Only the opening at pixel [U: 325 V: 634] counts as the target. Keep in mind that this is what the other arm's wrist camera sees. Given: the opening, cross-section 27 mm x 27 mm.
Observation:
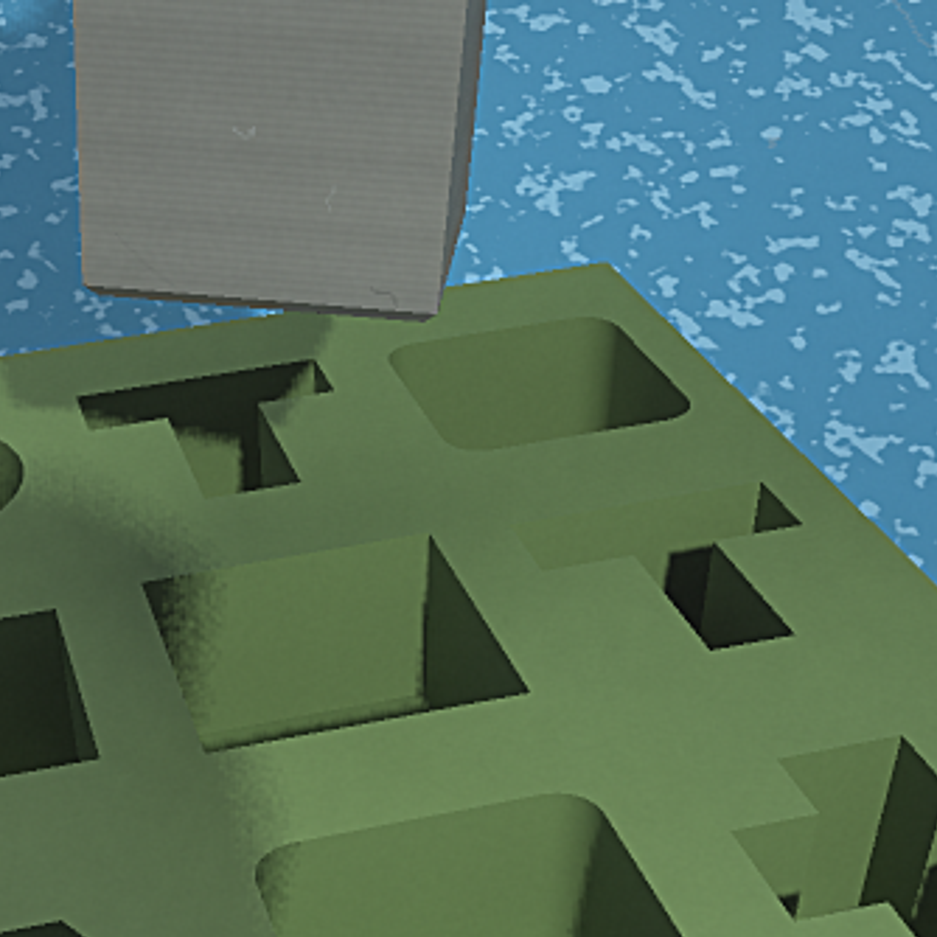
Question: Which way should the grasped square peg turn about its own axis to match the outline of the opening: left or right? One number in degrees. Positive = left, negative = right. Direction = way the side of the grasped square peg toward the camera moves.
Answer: -23.3
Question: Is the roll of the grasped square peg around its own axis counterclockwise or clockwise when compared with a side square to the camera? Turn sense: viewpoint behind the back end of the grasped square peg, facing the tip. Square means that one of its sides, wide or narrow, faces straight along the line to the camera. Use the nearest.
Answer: clockwise
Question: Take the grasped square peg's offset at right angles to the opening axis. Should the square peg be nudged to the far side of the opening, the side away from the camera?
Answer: No
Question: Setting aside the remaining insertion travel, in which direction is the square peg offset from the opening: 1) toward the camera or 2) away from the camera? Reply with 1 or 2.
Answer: 2
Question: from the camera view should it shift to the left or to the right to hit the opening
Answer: to the right
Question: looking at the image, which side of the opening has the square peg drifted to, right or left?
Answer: left
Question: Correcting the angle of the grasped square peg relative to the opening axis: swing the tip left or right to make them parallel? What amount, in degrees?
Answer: 4.6 degrees right
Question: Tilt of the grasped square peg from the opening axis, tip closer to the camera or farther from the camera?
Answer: closer
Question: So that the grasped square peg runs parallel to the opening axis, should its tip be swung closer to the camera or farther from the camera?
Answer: farther
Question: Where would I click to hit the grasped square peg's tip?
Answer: (285, 258)
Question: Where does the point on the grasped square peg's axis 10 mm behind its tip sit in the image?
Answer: (290, 121)
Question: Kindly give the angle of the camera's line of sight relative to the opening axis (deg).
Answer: 57.6
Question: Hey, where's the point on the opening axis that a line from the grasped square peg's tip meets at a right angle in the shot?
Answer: (317, 328)
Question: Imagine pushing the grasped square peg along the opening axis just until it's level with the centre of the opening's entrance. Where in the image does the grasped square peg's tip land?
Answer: (296, 554)
